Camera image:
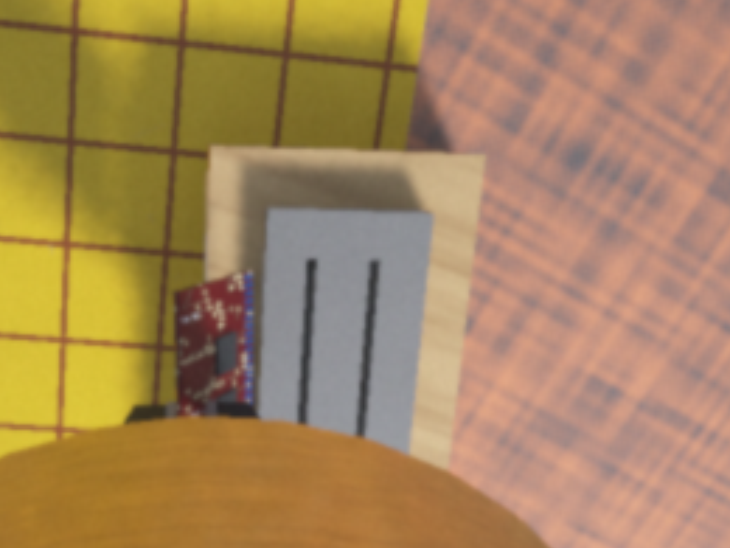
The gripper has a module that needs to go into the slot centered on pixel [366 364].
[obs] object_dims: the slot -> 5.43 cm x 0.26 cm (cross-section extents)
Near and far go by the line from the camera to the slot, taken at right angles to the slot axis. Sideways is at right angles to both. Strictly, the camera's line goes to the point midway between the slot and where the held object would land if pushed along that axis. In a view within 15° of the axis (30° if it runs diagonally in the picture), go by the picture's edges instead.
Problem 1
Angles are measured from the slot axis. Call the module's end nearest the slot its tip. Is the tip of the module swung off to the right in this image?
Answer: Yes.
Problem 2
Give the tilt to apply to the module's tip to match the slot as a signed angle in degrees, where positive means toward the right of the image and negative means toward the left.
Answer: -28°
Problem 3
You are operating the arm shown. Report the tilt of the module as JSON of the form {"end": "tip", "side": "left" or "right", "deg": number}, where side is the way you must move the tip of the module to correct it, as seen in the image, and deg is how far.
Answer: {"end": "tip", "side": "left", "deg": 28}
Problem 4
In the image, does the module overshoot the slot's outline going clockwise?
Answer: No.
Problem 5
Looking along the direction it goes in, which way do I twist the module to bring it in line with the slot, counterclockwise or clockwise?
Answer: Twist it 3° clockwise.
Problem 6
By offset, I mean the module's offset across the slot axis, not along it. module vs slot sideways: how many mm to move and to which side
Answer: 27.4 mm, right
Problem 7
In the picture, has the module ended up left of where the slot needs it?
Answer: Yes
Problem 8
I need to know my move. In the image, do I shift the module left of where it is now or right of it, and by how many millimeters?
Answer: Right of it, 27.4 mm
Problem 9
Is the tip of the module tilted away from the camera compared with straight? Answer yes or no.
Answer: yes
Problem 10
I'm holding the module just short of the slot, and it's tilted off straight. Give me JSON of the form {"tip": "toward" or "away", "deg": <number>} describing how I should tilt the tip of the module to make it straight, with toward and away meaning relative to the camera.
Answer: {"tip": "toward", "deg": 18}
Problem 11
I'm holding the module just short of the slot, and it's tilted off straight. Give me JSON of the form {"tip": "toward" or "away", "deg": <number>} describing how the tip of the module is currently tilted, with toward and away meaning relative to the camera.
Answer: {"tip": "away", "deg": 18}
